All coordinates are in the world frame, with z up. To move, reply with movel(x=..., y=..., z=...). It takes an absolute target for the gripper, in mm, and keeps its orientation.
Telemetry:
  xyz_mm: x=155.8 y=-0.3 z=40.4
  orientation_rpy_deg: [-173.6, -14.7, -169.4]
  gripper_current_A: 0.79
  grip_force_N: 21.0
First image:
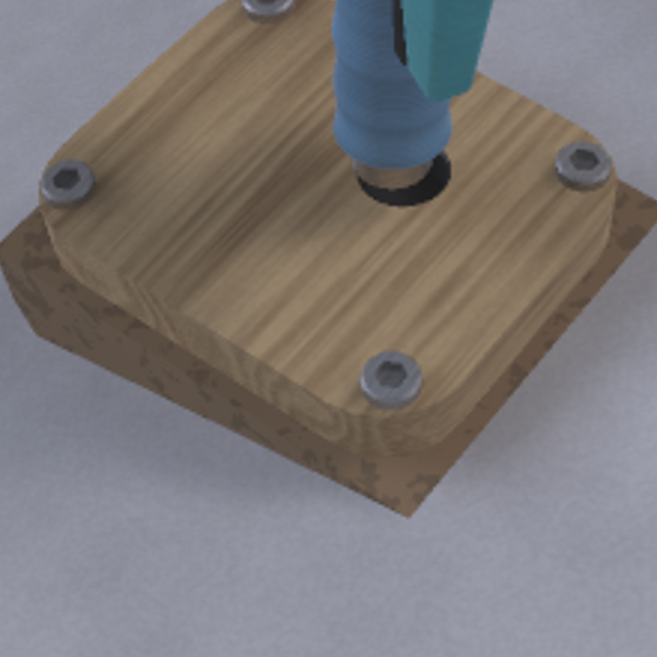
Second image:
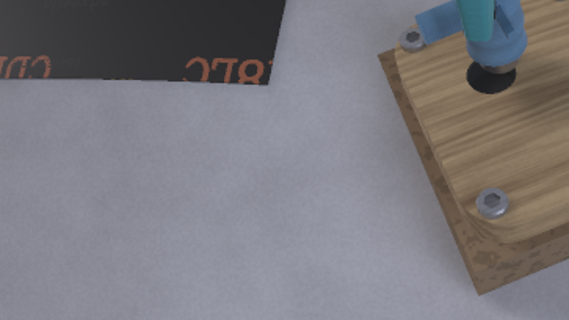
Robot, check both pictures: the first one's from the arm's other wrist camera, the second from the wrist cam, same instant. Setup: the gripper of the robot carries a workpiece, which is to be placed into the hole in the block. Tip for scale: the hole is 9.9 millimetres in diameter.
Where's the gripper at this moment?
x=155.8 y=-0.3 z=40.4

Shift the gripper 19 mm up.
movel(x=155.8, y=-0.3, z=59.4)
